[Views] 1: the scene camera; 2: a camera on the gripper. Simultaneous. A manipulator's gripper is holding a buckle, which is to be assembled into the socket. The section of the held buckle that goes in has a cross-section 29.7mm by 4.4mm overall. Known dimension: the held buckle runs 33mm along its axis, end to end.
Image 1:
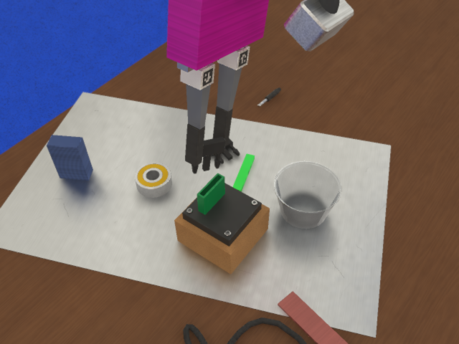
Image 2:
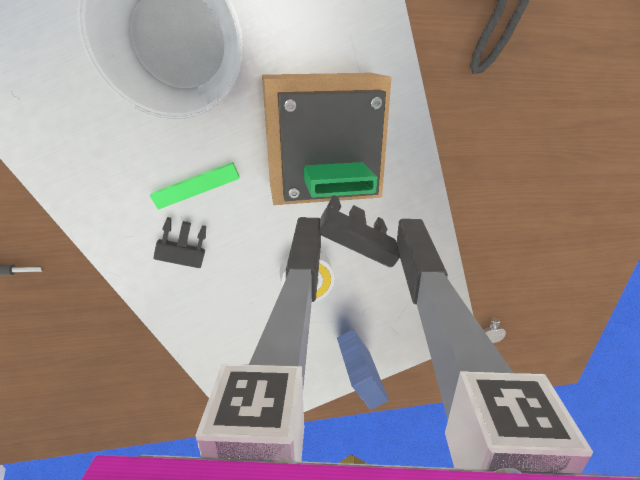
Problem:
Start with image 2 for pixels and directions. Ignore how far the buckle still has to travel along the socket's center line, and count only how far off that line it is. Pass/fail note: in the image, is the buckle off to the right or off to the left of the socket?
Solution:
Off to the right
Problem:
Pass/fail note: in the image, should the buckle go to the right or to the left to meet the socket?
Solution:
To the left
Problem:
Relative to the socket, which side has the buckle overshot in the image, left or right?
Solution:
Right
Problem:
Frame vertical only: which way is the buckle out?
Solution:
Toward the bottom
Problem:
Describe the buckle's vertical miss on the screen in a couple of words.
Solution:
Too far down
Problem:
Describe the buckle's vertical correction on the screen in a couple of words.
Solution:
Move it up
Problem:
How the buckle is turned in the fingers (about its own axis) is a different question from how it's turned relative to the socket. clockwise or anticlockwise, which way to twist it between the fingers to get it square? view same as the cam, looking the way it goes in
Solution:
anticlockwise
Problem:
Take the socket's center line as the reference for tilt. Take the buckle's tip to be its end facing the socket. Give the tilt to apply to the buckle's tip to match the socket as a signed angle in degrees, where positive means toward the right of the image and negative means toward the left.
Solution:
-13°
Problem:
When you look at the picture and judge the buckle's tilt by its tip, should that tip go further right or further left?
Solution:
The tip should go further left.
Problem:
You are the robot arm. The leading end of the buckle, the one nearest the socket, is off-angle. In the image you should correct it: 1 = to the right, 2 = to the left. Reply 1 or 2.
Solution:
2
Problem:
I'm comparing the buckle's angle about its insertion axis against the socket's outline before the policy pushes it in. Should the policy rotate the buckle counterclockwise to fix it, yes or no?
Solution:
Yes.
